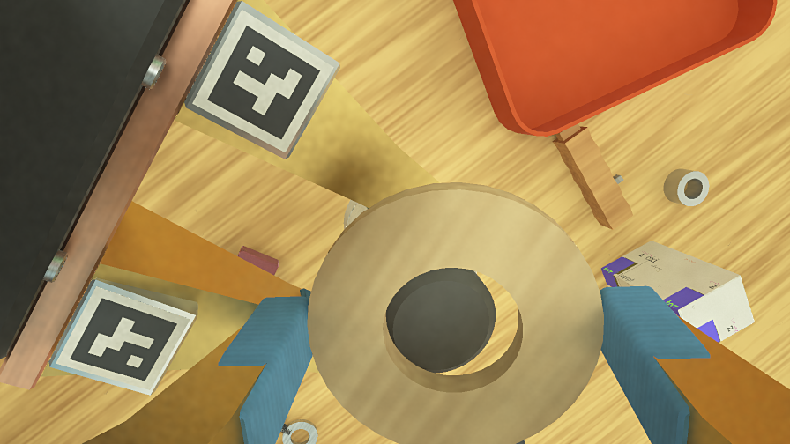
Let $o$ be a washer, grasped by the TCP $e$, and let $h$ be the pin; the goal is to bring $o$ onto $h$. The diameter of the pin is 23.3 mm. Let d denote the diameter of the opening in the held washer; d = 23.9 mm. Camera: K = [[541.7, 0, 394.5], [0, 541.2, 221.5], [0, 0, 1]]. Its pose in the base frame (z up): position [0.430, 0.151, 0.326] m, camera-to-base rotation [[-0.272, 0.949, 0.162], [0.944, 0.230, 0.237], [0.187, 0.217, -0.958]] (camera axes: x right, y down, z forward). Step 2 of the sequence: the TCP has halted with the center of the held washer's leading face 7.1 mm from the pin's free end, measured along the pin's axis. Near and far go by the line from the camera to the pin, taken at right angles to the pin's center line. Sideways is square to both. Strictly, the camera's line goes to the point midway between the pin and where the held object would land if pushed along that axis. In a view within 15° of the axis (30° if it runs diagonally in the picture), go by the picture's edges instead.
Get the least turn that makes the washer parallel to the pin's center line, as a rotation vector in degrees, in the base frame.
[-12, -4, 1]
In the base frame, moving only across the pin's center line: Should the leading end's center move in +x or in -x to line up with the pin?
+x
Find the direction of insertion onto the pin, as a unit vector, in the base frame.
[-0.08, 0.02, -1.00]
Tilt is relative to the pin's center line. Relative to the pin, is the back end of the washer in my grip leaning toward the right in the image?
No
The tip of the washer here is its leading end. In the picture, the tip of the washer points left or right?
right
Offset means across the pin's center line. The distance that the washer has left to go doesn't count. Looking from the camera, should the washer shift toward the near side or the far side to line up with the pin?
Far side
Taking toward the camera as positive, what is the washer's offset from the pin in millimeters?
4.9 mm
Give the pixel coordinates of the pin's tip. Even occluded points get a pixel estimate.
(441, 326)
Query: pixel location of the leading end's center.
(451, 317)
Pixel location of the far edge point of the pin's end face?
(461, 363)
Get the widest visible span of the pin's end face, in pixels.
98
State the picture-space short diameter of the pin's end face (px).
86
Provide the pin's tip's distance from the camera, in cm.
10.8 cm
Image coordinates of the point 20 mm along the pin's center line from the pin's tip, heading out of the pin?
(470, 384)
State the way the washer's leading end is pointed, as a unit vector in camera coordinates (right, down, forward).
[0.08, -0.30, 0.95]
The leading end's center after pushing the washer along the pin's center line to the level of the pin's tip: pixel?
(442, 301)
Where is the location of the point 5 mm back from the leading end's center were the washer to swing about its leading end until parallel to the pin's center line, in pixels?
(458, 331)
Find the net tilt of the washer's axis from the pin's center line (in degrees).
13
